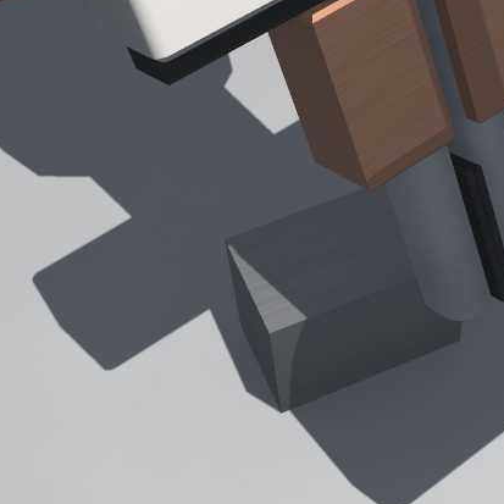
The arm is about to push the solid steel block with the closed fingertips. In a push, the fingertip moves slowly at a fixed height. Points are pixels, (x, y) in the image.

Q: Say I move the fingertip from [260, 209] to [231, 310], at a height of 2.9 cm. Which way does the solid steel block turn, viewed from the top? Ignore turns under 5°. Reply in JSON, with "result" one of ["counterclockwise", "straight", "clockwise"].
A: {"result": "counterclockwise"}

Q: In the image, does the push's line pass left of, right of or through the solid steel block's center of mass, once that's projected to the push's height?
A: Left of it

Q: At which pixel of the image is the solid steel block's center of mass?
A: [347, 292]

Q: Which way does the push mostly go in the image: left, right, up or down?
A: down
